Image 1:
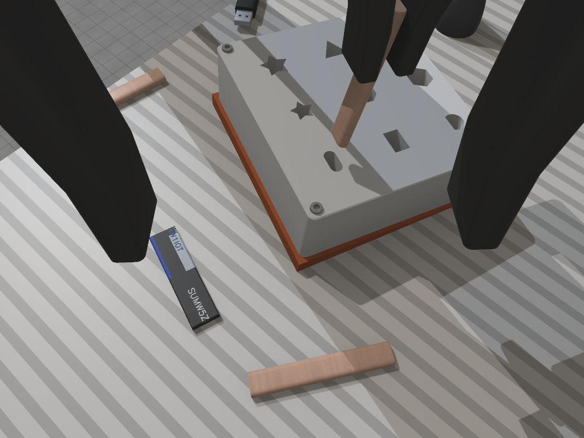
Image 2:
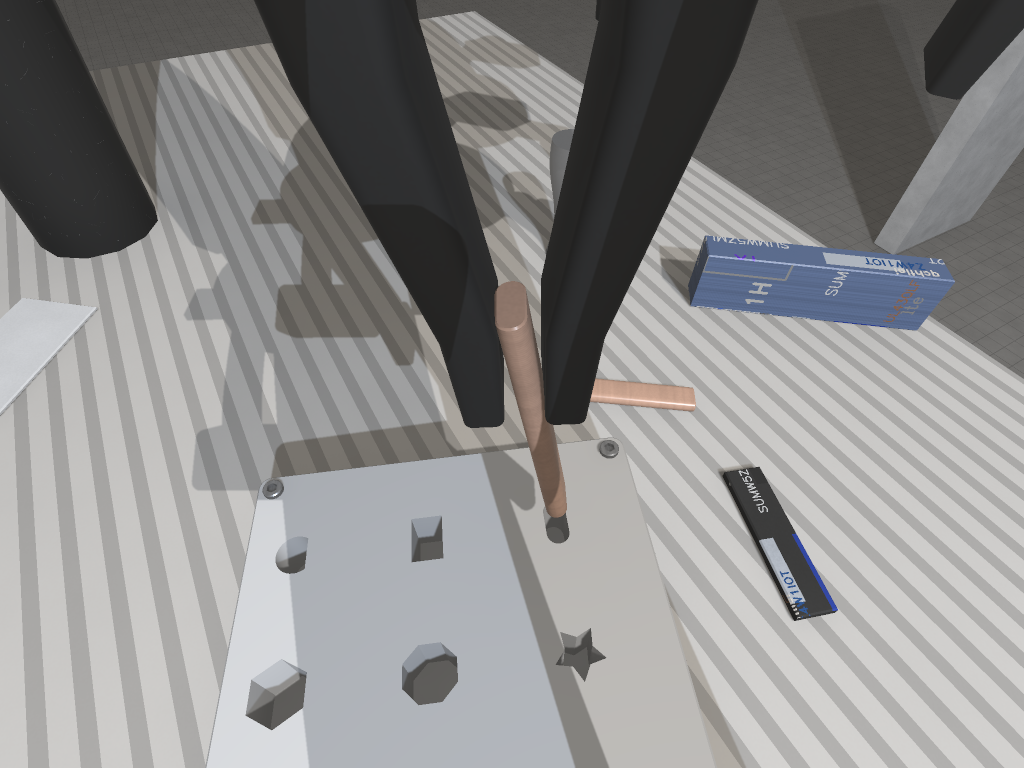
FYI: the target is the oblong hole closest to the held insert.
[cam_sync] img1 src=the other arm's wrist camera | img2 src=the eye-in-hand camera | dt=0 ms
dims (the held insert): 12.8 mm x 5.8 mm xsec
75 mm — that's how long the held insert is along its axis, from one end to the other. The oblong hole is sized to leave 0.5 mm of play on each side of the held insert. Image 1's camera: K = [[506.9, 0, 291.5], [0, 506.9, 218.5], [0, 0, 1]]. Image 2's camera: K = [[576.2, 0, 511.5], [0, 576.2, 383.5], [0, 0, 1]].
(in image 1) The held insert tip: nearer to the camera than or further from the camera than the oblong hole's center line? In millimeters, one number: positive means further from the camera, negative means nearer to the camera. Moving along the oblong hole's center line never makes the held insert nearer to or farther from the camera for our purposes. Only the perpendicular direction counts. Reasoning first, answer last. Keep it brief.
Image 1: tip at (339, 138), oblong hole at (333, 161)
Image 2: tip at (555, 496), oblong hole at (556, 522)
Let g be the gap along the axis, d the offset away from image 1's camera, and s the offset to the right in image 1
s ≈ -0.1 mm
In image 1 it looks 11.5 mm out along the axis: 0.62 g + 0.78 d = 11.5
In image 2 it looks 6.9 mm out along the axis: 0.45 g - 0.79 d + 0.42 s = 6.9
Solving: g = 17.2 mm, d = 1.0 mm
Final answer: 1.0

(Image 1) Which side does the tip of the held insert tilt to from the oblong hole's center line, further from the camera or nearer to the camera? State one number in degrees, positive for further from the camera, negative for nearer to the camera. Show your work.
Tip at (339, 138)
30 mm back along its center line: (358, 92)
If it were straight, that would be at (351, 95)
The difference has a component of 4.5 px further from the camera
At about 1.61 px/mm, that's 4.5 / 1.61 = 2.8 mm
Its rear end leans asin(2.8 / 30) = 5° that way, so its tip points nearer to the camera
Final answer: -5

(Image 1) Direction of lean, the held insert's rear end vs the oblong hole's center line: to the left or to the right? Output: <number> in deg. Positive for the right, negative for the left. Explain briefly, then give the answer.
Tip at (339, 138)
30 mm back along its center line: (358, 92)
If it were straight, that would be at (351, 95)
The difference has a component of 6.2 px to the right
At about 2.24 px/mm, that's 6.2 / 2.24 = 2.8 mm
Its rear end leans asin(2.8 / 30) = 5° that way, so its tip points to the left
Final answer: 5

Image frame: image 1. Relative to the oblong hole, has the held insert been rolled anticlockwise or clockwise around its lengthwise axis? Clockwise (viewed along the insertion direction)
clockwise
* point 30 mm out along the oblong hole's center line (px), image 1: (343, 122)
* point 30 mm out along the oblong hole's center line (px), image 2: (558, 470)
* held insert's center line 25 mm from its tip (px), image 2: (544, 450)
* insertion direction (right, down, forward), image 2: [0.04, 0.64, 0.77]
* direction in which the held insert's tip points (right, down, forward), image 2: [0.17, 0.61, 0.77]
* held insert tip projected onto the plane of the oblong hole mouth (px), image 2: (554, 524)
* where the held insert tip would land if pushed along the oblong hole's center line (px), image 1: (333, 159)

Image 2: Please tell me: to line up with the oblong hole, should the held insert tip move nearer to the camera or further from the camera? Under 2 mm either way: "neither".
neither

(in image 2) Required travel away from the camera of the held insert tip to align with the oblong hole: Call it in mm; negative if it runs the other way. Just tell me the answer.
0.9
